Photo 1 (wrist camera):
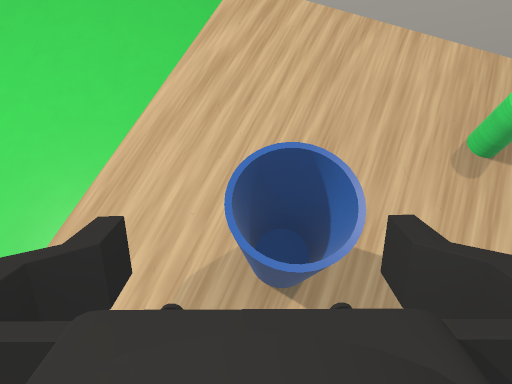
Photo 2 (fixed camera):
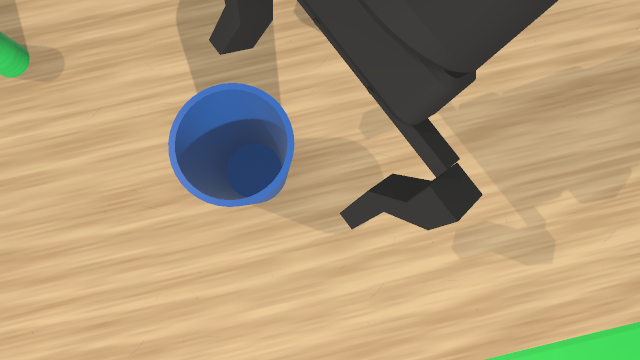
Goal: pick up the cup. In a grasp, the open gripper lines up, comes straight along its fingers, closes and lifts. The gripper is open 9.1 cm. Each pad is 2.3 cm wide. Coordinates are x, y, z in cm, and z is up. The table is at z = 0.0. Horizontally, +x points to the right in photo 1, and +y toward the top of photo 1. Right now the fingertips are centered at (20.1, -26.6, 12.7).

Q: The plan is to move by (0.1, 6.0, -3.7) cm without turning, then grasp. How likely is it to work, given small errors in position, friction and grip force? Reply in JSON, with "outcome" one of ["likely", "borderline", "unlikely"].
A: {"outcome": "unlikely"}

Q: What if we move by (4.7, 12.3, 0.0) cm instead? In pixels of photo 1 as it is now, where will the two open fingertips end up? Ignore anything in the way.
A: (258, 9) and (437, 9)

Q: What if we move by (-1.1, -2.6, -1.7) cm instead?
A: (103, 327) and (350, 326)

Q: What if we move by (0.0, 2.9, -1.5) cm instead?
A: (150, 190) and (362, 189)

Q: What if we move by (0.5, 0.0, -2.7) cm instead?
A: (161, 263) and (374, 262)

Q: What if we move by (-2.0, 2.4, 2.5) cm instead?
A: (50, 151) and (335, 150)

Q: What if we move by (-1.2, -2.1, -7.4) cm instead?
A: (148, 323) and (320, 322)

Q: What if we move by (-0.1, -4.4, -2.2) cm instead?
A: (127, 382) and (379, 381)
